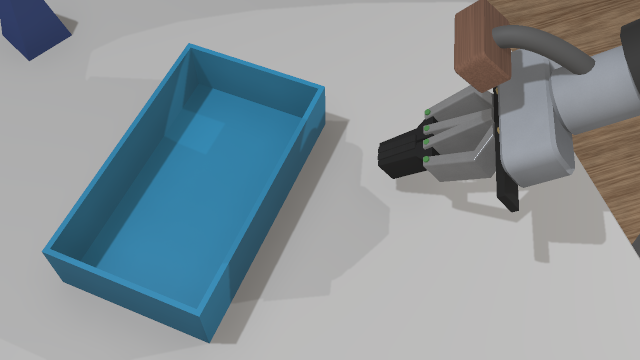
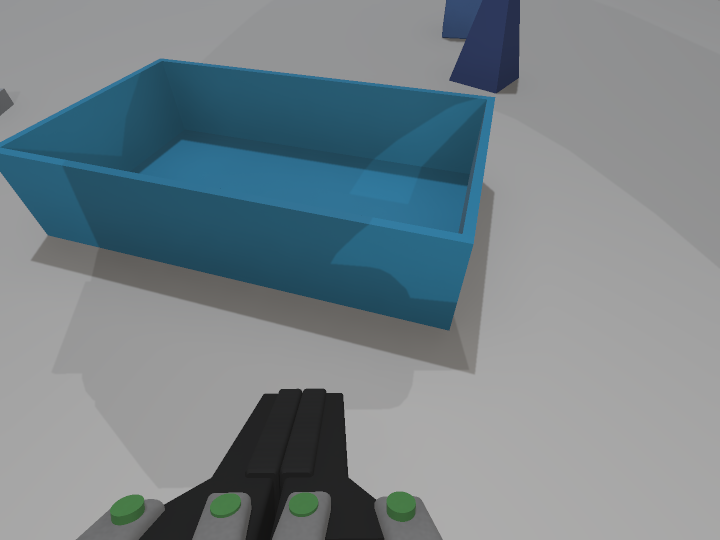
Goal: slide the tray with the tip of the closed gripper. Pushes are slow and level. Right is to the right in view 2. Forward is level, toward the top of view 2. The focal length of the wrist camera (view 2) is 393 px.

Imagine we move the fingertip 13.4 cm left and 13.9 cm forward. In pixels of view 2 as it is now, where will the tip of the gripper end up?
[68, 159]

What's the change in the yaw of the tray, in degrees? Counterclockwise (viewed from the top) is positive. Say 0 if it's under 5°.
-15

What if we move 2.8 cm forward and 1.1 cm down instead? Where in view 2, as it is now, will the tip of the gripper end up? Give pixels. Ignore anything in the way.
[315, 360]

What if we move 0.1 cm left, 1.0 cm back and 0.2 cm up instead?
[294, 464]

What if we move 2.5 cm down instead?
[312, 462]

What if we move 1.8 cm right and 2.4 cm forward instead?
[369, 352]

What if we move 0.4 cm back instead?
[302, 447]

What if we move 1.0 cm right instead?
[341, 429]

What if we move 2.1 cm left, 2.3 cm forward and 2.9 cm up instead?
[220, 294]
